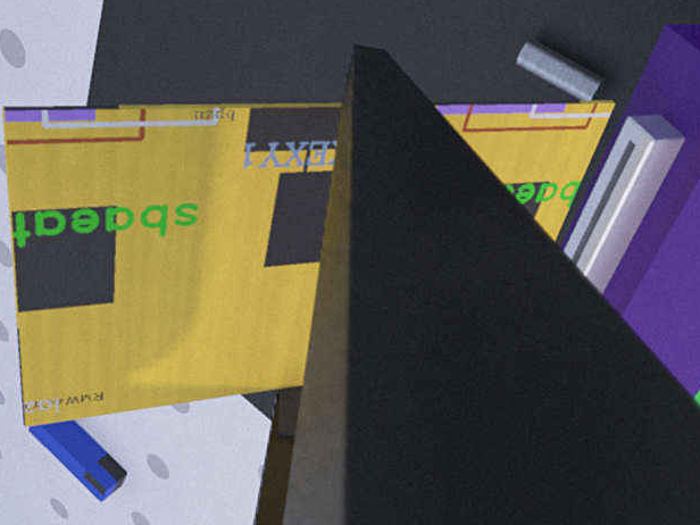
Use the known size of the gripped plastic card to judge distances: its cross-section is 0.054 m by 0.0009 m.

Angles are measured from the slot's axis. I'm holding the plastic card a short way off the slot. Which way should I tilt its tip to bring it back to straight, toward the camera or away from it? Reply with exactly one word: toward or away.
away
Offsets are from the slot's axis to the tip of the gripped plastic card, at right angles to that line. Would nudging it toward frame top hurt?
Yes
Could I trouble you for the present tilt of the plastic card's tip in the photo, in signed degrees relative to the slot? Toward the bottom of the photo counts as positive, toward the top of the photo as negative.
+2°
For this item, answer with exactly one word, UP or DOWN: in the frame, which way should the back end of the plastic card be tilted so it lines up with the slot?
DOWN
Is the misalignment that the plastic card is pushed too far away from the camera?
No
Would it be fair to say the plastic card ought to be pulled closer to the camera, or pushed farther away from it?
pushed
